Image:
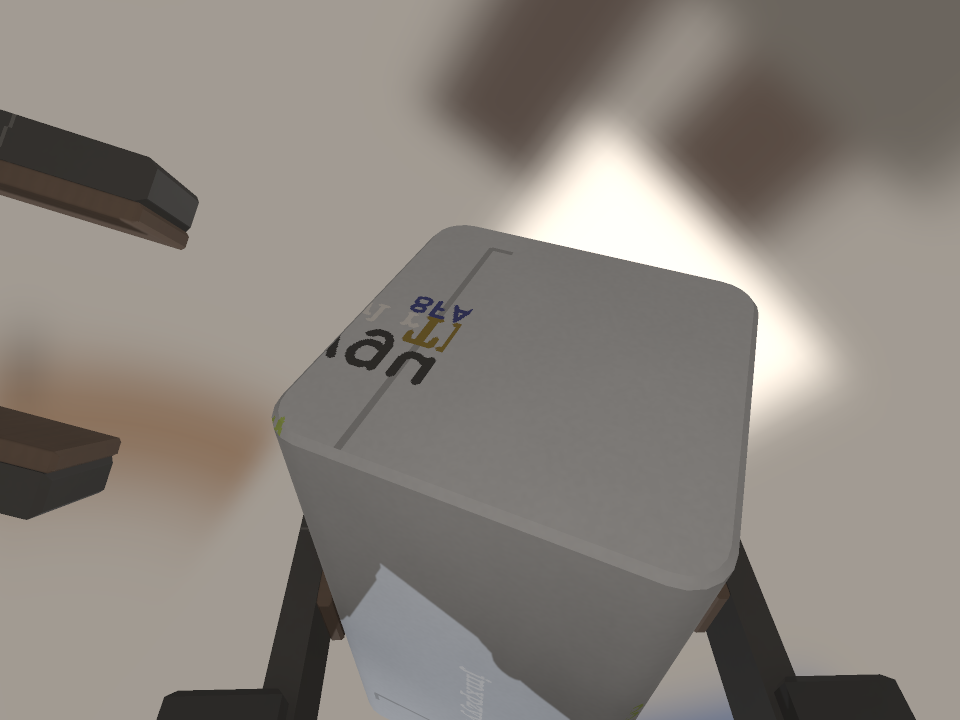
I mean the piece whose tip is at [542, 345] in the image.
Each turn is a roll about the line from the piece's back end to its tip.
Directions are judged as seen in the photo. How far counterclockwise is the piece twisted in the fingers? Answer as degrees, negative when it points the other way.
-24

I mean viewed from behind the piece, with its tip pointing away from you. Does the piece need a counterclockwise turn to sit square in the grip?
no

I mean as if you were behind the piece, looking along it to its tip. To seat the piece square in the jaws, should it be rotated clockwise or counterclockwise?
clockwise

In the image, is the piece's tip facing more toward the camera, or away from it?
toward

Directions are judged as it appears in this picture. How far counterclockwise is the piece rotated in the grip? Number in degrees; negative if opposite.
-24
